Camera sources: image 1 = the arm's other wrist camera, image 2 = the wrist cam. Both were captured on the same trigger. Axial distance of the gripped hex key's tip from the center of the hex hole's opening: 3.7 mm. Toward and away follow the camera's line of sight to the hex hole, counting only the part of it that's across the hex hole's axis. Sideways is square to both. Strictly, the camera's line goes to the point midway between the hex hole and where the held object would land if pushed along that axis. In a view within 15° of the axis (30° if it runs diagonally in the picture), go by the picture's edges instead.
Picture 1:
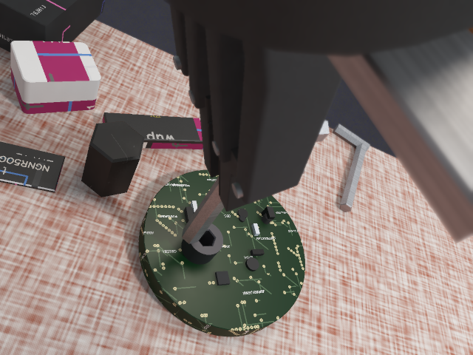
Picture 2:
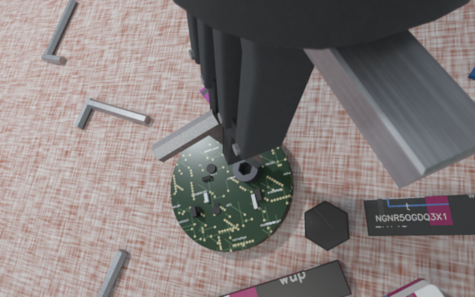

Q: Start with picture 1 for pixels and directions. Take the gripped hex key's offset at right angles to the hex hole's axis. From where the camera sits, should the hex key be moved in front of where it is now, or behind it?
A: behind
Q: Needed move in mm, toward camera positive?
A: -8 mm
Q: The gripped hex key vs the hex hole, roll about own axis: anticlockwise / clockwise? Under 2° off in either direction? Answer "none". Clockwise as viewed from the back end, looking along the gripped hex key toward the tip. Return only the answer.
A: anticlockwise
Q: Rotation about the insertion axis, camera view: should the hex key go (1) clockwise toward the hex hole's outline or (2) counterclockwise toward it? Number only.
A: 1
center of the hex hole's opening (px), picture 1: (206, 237)
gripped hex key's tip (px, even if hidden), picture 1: (189, 236)
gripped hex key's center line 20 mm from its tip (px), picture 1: (203, 217)
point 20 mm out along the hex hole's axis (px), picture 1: (220, 219)
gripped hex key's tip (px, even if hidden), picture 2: (257, 161)
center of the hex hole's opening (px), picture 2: (245, 168)
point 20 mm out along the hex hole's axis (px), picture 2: (235, 162)
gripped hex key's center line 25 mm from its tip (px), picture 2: (246, 153)
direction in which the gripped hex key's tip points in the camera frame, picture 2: [0.33, 0.27, 0.90]
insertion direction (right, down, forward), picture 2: [0.33, 0.27, 0.90]
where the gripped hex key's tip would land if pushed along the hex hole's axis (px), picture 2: (258, 163)
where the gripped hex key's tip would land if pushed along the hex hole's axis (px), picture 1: (187, 239)
